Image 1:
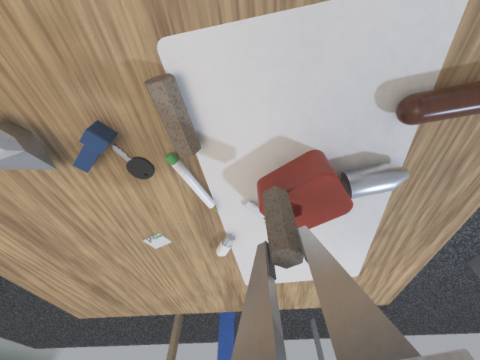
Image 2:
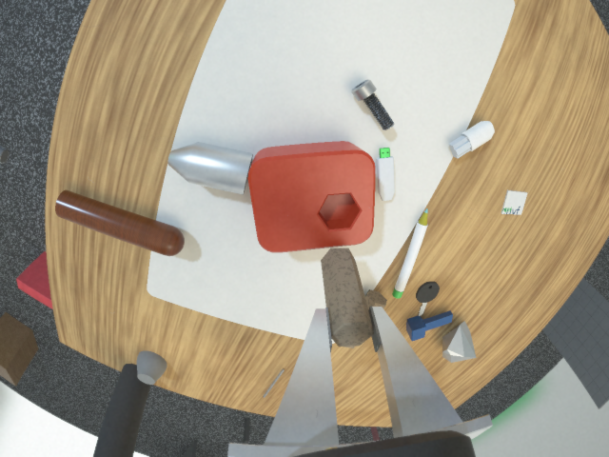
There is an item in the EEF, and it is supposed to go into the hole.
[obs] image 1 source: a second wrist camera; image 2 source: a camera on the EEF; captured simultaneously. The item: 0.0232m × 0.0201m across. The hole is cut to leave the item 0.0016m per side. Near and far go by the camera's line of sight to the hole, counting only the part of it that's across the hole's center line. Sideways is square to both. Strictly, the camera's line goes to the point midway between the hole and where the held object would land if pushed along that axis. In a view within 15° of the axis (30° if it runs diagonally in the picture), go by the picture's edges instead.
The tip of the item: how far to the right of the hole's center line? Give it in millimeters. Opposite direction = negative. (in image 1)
-10.0

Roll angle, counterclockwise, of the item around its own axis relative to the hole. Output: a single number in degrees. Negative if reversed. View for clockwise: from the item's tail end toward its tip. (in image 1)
-5

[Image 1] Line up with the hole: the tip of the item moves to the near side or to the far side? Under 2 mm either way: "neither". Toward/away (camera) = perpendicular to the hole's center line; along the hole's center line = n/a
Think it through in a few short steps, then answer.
Image 1: tip at (274, 196), hole at (289, 212)
Image 2: tip at (338, 259), hole at (339, 212)
Let g be the gap along the axis, d the offset away from image 1's camera, and s the offset to the right in image 1
s ≈ -10.0 mm
In image 1 it looks -15.8 mm out along the axis: 0.77 g + 0.63 d + 0.02 s = -15.8
In image 2 it looks 27.0 mm out along the axis: 0.44 g - 0.62 d - 0.65 s = 27.0
Solving: g = 4.3 mm, d = -30.0 mm
Final answer: far side

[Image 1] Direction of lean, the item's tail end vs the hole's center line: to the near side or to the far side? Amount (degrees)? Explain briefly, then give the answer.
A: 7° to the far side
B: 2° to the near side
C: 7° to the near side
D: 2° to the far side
If it were straight, the item would be seen about 46° from end-on
It's seen about 39° from end-on
Its tail end leans 46 - 39 = 7° to the near side, so its tip points to the far side
Final answer: C

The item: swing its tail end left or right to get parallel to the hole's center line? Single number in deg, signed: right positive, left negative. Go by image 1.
-1

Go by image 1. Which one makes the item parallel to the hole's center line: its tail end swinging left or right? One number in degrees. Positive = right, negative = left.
-1
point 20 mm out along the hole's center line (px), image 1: (293, 229)
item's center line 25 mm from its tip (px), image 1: (278, 216)
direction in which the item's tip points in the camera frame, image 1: [0.00, -0.56, 0.83]
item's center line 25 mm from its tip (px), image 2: (343, 285)
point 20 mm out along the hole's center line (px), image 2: (346, 226)
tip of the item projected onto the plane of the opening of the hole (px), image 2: (336, 255)
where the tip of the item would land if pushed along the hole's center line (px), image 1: (273, 192)

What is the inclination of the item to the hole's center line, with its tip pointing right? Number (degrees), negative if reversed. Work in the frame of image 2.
+5

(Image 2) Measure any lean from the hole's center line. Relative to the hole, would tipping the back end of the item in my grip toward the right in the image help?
Yes
